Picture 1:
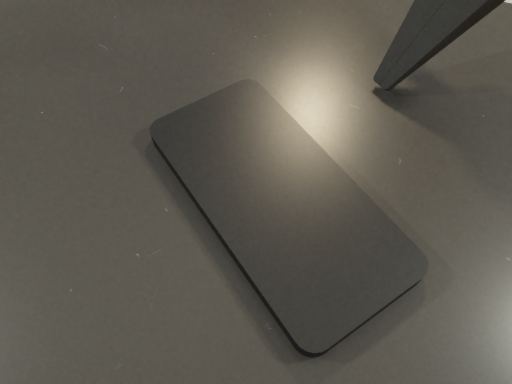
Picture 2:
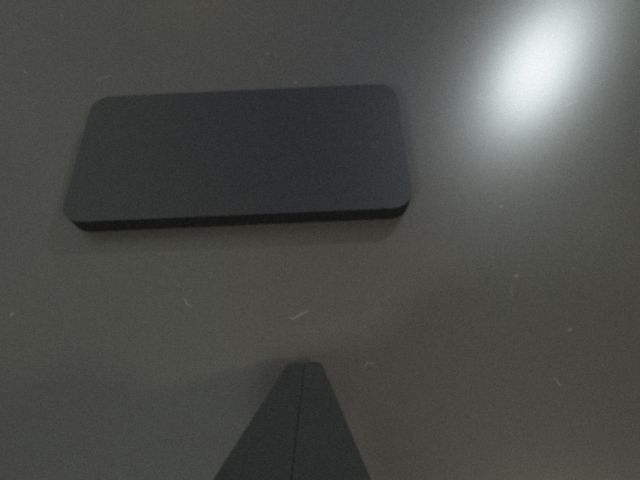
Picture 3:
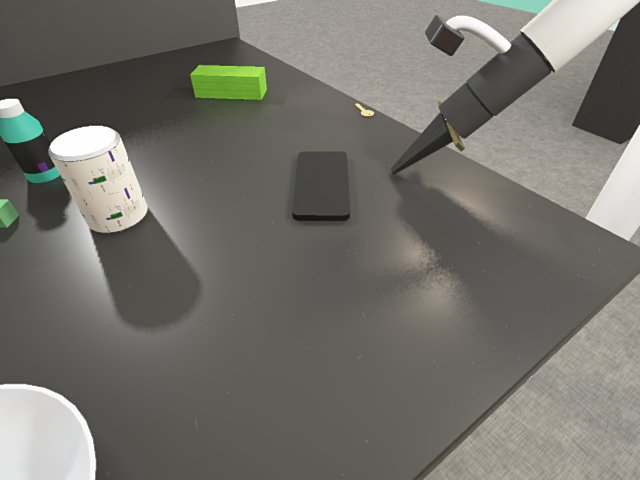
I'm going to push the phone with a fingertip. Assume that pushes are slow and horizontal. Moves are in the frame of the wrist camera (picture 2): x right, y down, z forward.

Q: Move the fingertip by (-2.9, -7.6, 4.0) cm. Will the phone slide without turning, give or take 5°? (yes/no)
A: yes

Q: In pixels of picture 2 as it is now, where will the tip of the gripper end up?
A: (245, 179)

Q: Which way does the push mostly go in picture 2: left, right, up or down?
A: up

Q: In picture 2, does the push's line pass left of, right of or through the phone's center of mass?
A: Through it
